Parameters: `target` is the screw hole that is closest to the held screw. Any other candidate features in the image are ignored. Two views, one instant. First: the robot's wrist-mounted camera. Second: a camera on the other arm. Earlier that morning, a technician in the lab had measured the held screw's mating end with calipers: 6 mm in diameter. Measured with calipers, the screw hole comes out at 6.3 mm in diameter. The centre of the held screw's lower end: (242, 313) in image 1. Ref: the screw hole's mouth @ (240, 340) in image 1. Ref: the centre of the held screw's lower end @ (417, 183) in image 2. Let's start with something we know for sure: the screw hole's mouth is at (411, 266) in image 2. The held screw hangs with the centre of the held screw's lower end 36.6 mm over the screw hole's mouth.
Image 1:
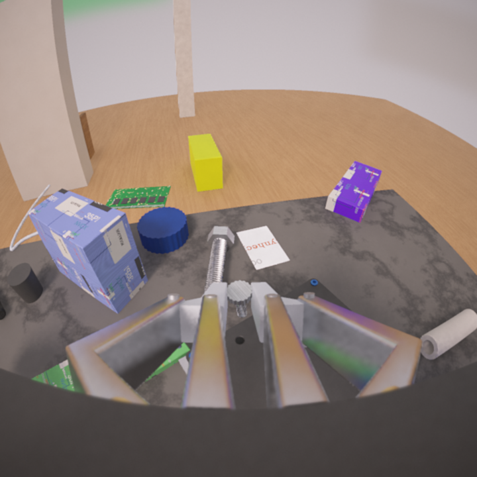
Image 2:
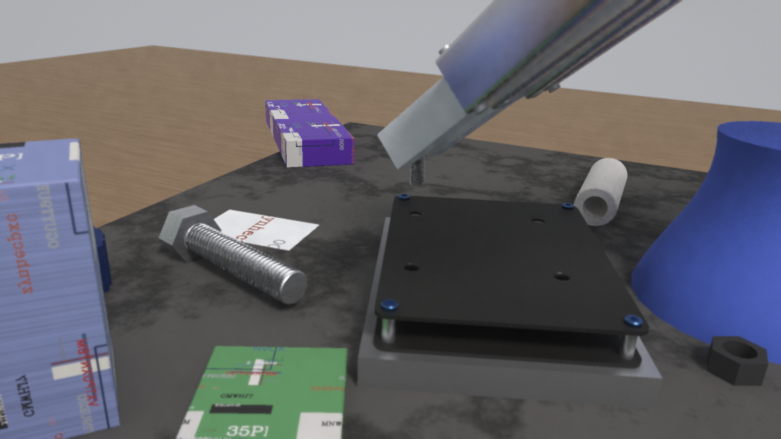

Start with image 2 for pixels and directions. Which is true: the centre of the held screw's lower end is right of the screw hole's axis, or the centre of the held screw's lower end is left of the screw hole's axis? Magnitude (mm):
0 mm
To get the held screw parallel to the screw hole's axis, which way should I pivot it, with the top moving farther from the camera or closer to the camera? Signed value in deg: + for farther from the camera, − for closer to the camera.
4
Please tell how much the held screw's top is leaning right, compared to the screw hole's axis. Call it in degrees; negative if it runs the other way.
-3
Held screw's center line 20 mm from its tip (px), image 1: (239, 294)
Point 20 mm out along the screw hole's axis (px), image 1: (240, 326)
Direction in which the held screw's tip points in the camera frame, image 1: [0.08, 0.74, 0.66]
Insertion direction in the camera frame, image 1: [-0.01, 0.75, 0.67]
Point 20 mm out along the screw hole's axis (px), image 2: (413, 222)
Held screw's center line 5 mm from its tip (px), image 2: (417, 171)
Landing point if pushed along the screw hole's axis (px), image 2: (412, 266)
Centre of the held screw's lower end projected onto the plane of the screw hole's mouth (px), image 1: (241, 340)
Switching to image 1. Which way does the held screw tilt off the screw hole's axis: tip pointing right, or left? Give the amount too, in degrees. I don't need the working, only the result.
Right, 5°
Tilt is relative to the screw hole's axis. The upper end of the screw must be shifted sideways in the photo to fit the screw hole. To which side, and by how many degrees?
Right, 5°
